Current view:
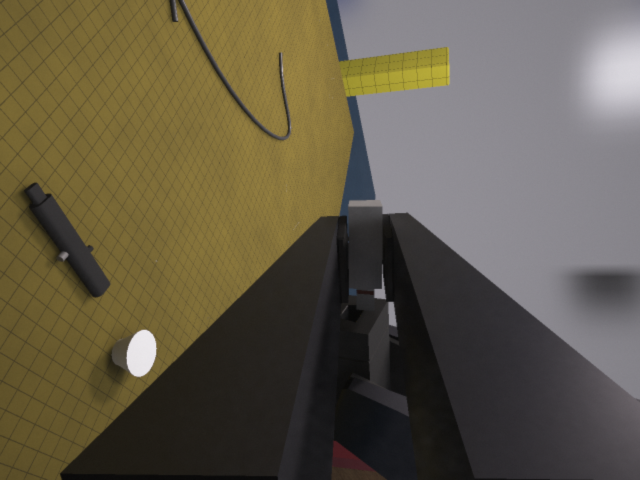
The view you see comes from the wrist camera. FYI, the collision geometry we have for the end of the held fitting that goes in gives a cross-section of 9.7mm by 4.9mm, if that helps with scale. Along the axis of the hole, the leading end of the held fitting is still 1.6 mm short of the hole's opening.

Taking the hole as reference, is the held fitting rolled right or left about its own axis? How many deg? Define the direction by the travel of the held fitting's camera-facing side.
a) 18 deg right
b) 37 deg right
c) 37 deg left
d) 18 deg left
a
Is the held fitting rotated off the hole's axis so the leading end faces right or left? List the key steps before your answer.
Leading end at (365, 305)
20 mm back along its center line: (365, 236)
If it were straight, that would be at (362, 239)
The difference has a component of 2.9 px right
At about 3.68 px/mm, that's 2.9 / 3.68 = 0.8 mm
Its tail end leans asin(0.8 / 20) = 2° that way, so its leading end points left
So: left
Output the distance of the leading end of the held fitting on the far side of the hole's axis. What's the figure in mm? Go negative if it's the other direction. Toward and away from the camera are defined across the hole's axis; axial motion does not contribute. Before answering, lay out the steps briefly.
Leading end at (365, 305), hole at (352, 312)
Gap along the axis ≈ 1.6 mm
Pushed straight in, it lands at (365, 310)
Its miss has a component of 1.3 px away from the camera
Scale that way ≈ 1.67 px/mm
Offset = 1.3 / 1.67 = 0.8 mm
So: 0.8
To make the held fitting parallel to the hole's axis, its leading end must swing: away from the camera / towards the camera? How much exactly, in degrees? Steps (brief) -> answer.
If it were straight, the held fitting would be seen about 63° from end-on
It's seen about 71° from end-on
Its tail end leans 71 - 63 = 8° away from the camera, so its leading end points towards the camera
So: 8 deg away
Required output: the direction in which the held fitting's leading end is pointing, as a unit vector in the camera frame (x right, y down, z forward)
[0.02, 0.98, 0.19]
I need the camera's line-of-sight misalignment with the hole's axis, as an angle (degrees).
62
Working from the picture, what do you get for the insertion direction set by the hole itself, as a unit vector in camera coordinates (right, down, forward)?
[0.07, 0.94, 0.32]
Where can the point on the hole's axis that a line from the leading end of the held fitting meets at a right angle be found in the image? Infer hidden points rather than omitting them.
(352, 307)
